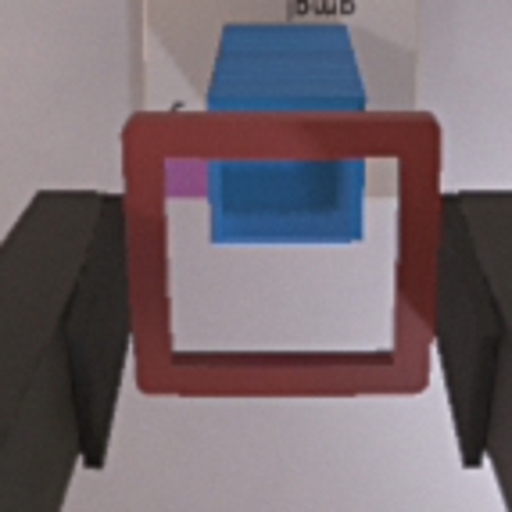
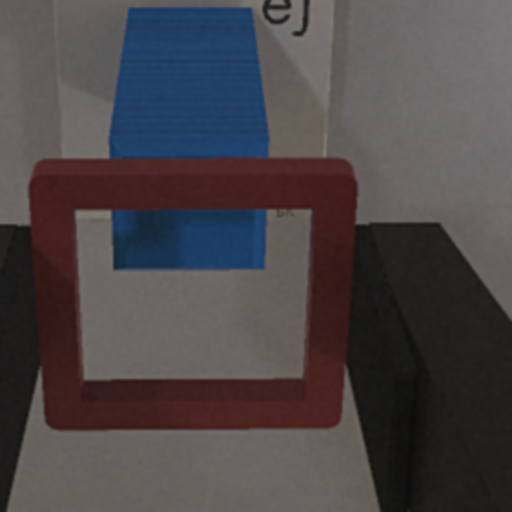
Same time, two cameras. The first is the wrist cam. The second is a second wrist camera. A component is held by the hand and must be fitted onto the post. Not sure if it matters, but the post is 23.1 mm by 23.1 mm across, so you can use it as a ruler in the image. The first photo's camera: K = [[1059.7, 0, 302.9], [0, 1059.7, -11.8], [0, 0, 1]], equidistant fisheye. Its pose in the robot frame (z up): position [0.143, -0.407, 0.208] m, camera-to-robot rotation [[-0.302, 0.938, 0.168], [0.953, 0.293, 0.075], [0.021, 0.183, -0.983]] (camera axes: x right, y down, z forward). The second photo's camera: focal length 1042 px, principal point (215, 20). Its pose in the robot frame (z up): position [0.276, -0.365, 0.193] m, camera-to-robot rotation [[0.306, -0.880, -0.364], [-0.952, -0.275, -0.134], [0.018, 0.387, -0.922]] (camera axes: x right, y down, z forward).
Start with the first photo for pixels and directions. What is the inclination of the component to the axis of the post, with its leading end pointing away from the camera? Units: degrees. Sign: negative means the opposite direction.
0
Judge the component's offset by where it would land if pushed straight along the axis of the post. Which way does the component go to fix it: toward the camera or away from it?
Toward the camera, 2.6 mm.
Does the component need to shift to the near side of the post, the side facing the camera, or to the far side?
near
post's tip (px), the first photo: (286, 176)
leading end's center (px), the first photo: (282, 253)
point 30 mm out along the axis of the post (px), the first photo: (287, 264)
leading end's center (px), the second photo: (193, 289)
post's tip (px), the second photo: (189, 213)
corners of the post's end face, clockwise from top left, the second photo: (122, 156), (255, 156), (252, 267), (125, 267)
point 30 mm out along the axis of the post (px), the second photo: (187, 352)
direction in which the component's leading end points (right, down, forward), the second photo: [-0.02, -0.39, 0.92]
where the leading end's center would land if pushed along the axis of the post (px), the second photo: (193, 197)
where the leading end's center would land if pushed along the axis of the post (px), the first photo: (281, 193)
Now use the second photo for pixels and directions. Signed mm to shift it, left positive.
0.7 mm
